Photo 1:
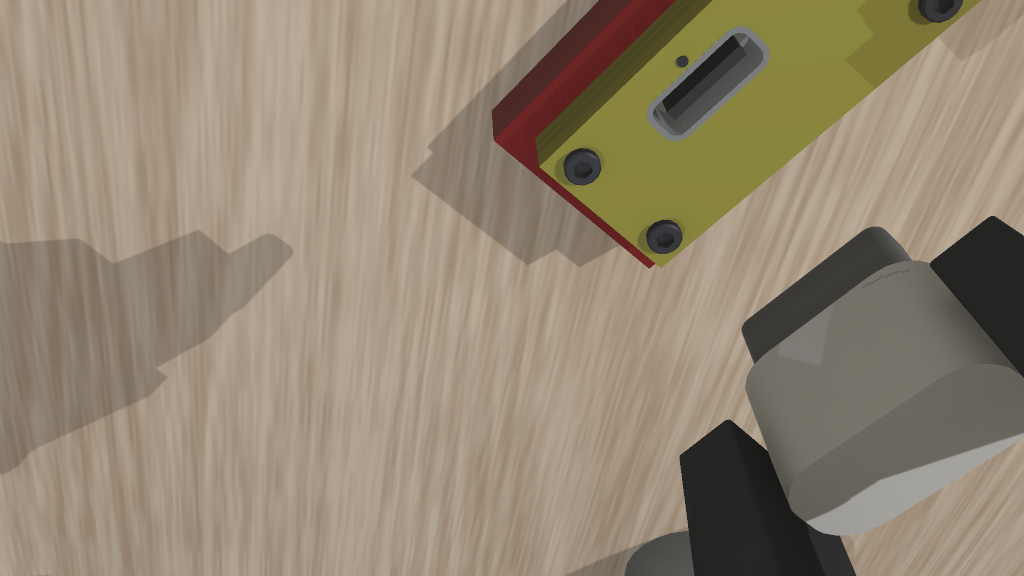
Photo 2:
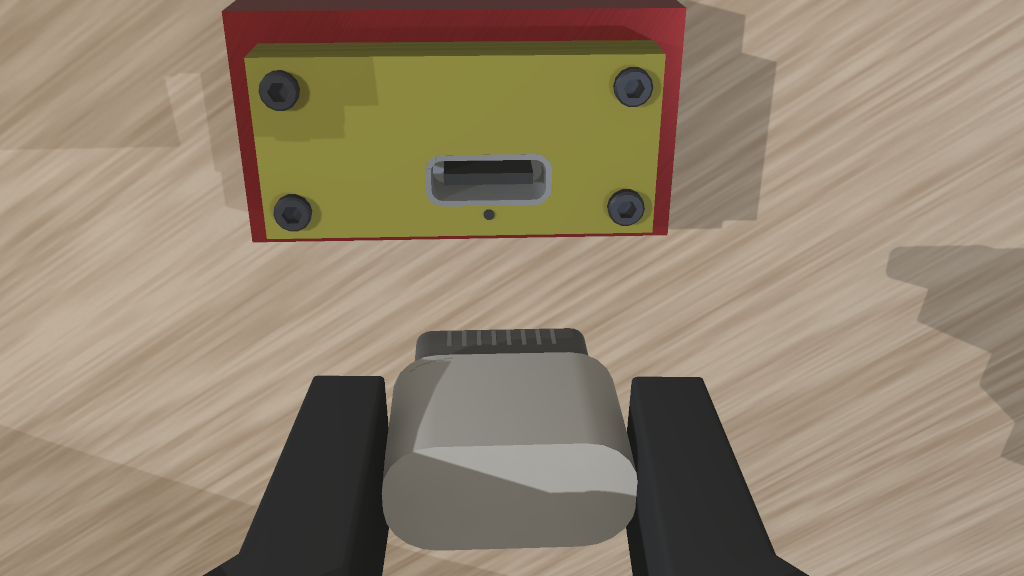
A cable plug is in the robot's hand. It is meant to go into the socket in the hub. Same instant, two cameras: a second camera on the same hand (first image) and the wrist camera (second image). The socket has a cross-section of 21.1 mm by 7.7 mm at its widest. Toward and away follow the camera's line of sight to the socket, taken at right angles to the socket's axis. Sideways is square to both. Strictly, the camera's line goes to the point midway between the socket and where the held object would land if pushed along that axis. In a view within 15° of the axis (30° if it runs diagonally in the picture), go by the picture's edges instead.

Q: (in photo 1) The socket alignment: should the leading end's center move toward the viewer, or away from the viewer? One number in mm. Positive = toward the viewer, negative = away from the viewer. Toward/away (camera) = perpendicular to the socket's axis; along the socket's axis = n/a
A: 0.0
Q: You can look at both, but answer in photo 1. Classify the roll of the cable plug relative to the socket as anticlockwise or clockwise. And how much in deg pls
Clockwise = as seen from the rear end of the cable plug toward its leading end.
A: 0°
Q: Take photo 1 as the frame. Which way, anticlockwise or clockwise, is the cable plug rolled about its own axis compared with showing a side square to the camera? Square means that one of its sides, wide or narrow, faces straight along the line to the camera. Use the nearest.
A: anticlockwise
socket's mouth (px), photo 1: [707, 85]
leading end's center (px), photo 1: [820, 292]
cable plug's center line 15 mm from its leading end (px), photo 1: [864, 372]
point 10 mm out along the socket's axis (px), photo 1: [720, 109]
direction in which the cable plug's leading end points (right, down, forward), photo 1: [-0.04, -0.57, 0.82]
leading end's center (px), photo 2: [500, 354]
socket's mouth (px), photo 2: [488, 180]
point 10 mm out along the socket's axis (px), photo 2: [490, 200]
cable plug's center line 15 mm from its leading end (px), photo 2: [505, 424]
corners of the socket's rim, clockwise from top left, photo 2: [430, 161], [546, 159], [545, 199], [431, 201]
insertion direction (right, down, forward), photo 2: [-0.05, -0.45, 0.89]
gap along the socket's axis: 62.9 mm
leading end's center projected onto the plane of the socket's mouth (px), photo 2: [487, 180]
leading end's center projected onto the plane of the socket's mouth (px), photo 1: [707, 85]
